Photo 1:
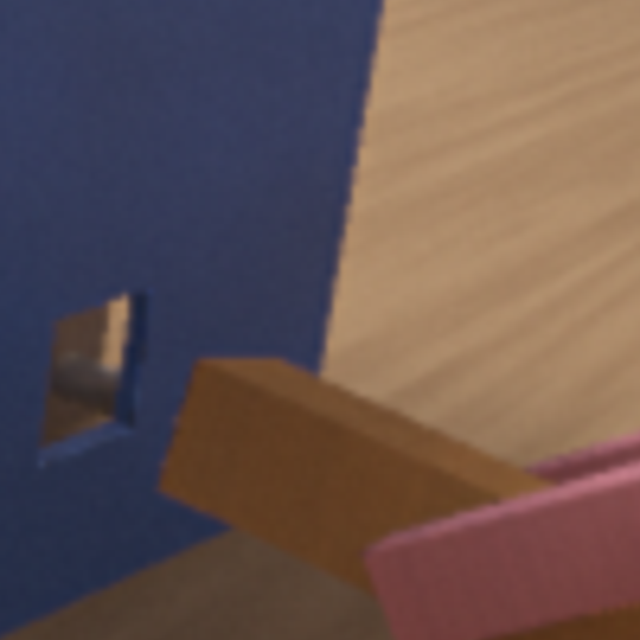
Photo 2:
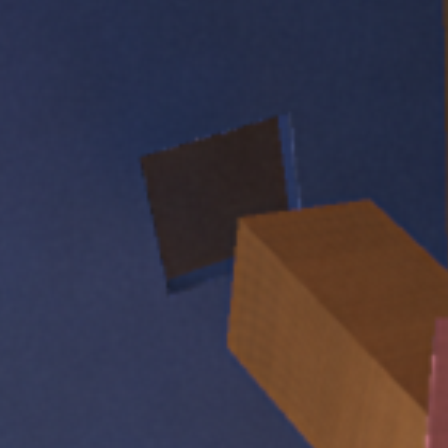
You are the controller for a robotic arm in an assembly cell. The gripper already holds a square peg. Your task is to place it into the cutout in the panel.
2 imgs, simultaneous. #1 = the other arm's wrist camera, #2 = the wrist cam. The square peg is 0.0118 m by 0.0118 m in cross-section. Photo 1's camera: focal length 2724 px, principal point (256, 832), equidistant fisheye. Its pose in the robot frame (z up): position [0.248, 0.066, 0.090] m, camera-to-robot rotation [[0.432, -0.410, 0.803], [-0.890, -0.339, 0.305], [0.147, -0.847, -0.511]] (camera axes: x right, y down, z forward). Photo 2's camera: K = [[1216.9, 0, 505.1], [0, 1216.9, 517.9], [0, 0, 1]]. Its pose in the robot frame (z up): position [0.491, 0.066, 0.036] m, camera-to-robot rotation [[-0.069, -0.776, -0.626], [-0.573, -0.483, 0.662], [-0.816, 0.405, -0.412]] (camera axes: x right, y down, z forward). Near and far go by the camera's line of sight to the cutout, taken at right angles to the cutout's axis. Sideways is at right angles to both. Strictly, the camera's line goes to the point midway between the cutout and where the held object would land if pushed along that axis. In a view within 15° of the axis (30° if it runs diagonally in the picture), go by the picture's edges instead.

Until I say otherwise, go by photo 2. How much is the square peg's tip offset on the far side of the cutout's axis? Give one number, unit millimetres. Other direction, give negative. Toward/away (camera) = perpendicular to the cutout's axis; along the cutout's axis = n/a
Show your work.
Photo 2: leading end at (294, 269), cutout at (228, 206)
Photo 1: leading end at (212, 420), cutout at (95, 376)
Let g be the gap along the axis, d the offset away from photo 2's camera, and s the offset to the right in photo 2
s ≈ 0.2 mm
In photo 2 it looks 7.0 mm out along the axis: 0.61 g + 0.8 d = 7.0
In photo 1 it looks 10.6 mm out along the axis: 0.85 g - 0.29 d + 0.45 s = 10.6
Solving: g = 12.2 mm, d = -0.5 mm
Answer: -0.5
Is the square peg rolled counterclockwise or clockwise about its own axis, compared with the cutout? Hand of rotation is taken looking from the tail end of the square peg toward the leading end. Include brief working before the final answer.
Across its leading end, its midline runs from (235, 279) to (349, 259)
Matched to the cutout, that would run from (236, 291) to (349, 248)
So it's rolled about 12° clockwise
Answer: Clockwise
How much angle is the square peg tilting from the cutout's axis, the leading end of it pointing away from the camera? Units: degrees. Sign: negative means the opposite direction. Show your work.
Leading end at (294, 269)
10 mm back along its center line: (359, 336)
If it were straight, that would be at (356, 331)
The difference has a component of 5.3 px farther from the camera
At about 9.26 px/mm, that's 5.3 / 9.26 = 0.6 mm
Its tail end leans asin(0.6 / 10) = 3° that way, so its leading end points closer to the camera
Answer: -3
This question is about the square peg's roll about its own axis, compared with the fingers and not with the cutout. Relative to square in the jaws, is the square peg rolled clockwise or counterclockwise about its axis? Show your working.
Across its leading end, its midline runs from (235, 279) to (349, 259)
Square in the fingers, that would run from (236, 291) to (349, 248)
So it's rolled about 13° clockwise
Answer: Clockwise
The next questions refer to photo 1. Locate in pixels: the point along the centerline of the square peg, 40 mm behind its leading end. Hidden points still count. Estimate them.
(604, 605)
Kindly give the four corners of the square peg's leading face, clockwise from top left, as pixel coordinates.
(194, 362), (264, 362), (229, 475), (158, 480)
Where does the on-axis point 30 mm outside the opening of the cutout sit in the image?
(381, 493)
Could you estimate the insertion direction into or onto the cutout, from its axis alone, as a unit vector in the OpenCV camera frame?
[-0.81, -0.40, 0.43]
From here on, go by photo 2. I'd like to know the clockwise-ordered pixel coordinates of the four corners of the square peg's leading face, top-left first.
(241, 219), (358, 203), (340, 312), (230, 334)
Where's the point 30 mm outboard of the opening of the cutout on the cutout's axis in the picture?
(411, 390)
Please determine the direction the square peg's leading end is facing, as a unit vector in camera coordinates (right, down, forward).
[-0.59, -0.63, 0.51]
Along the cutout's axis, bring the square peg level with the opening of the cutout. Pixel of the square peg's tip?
(226, 201)
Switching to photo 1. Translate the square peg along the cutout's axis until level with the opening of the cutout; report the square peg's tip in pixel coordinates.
(99, 374)
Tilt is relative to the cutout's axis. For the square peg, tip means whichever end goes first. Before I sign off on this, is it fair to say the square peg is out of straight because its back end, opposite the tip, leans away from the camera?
No
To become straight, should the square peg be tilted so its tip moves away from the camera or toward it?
It should be tilted so its tip moves toward the camera.
